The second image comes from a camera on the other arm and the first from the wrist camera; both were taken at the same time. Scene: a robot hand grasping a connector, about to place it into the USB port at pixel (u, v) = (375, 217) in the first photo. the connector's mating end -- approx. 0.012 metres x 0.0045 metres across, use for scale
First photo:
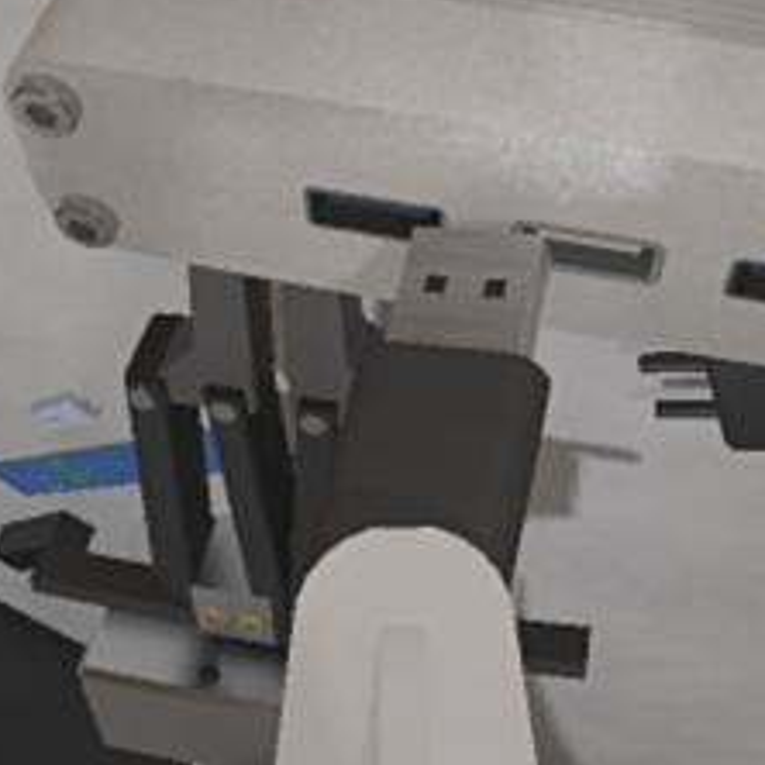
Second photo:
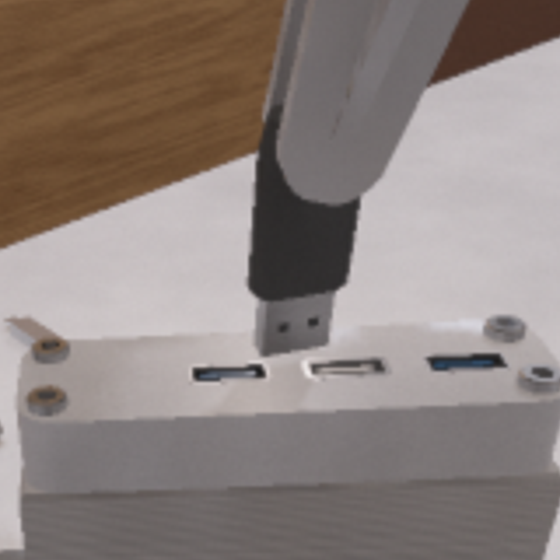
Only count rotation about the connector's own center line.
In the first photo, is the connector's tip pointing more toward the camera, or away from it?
away
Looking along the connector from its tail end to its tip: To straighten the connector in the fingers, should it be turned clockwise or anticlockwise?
clockwise
